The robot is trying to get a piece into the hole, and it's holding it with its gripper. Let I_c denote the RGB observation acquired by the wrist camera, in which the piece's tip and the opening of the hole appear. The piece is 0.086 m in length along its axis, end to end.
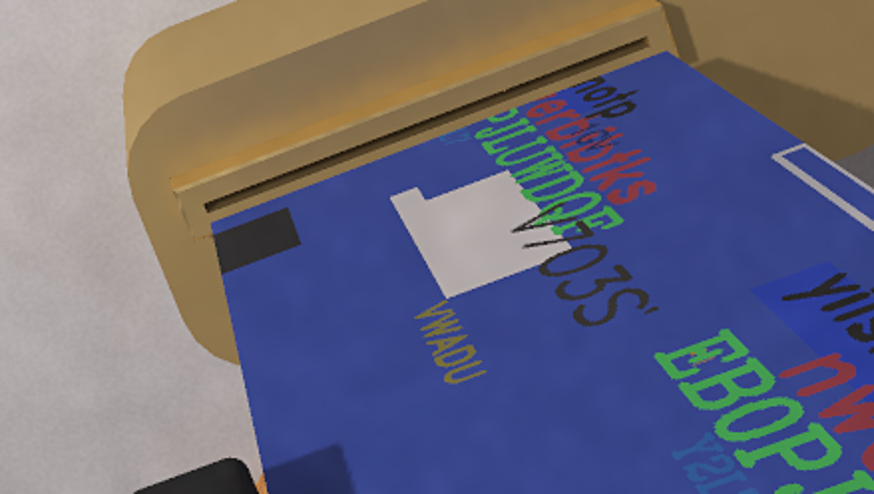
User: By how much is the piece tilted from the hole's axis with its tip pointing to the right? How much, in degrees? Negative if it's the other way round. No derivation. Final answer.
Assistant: 0

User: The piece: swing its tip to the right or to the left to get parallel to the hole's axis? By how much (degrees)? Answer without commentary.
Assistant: 0°

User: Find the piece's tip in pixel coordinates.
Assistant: [436, 140]

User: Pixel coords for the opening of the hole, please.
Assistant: [424, 125]

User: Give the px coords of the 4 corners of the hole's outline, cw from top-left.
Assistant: [211, 200], [638, 39], [642, 49], [215, 210]

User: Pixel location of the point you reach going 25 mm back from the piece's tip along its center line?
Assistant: [491, 215]

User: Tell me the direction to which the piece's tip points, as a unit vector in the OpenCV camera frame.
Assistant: [-0.01, -0.21, 0.98]

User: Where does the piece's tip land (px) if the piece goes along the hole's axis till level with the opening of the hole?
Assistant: [425, 125]

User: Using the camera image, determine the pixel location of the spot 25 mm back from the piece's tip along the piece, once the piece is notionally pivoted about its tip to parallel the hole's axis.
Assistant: [490, 215]
